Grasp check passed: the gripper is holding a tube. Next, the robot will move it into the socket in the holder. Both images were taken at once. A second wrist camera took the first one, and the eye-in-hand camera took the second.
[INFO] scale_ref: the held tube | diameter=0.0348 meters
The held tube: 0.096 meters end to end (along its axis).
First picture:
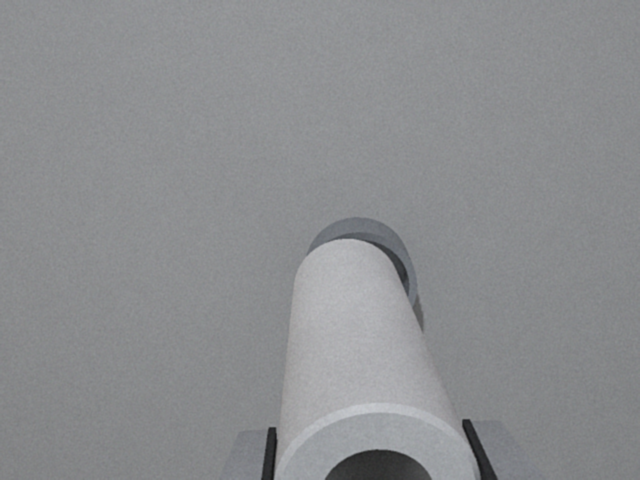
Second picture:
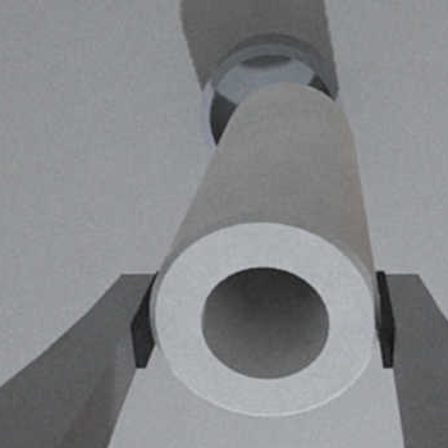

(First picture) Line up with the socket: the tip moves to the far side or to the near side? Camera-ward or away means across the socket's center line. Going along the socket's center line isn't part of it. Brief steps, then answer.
The first picture: tip at (346, 289), socket at (359, 287)
The second picture: tip at (289, 149), socket at (272, 120)
Let g be the gap along the axis, d the offset away from the first picture's camera, and s the offset to the right in the first picture
s ≈ -4.4 mm
In the first picture it looks 0.2 mm out along the axis: 0.36 g + 0.93 d + 0.03 s = 0.2
In the second picture it looks 7.0 mm out along the axis: 0.23 g - 0.96 d + 0.18 s = 7.0
Solving: g = 13.5 mm, d = -4.9 mm
=> Far side
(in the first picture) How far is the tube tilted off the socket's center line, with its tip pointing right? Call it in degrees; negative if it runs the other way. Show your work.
Tip at (346, 289)
50 mm back along its center line: (357, 364)
If it were straight, that would be at (350, 364)
The difference has a component of 6.9 px right
At about 4.12 px/mm, that's 6.9 / 4.12 = 1.7 mm
Its back end leans asin(1.7 / 50) = 2° that way, so its tip points left
=> -2
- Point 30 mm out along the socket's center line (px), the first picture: (363, 323)
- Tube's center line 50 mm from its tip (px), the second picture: (280, 216)
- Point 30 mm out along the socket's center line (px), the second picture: (269, 149)
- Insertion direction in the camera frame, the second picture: [-0.03, -0.47, 0.88]
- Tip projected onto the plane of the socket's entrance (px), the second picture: (289, 136)
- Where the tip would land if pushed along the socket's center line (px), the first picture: (345, 275)
